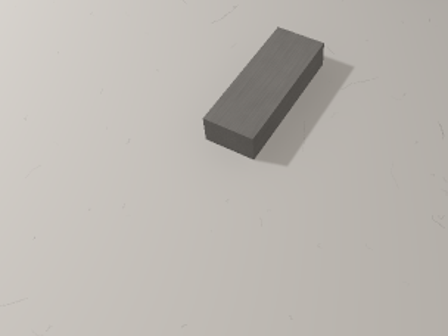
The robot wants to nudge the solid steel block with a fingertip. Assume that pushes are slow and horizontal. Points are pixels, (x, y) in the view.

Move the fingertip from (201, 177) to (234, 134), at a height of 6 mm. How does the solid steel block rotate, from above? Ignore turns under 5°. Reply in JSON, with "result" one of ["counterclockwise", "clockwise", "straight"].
{"result": "straight"}
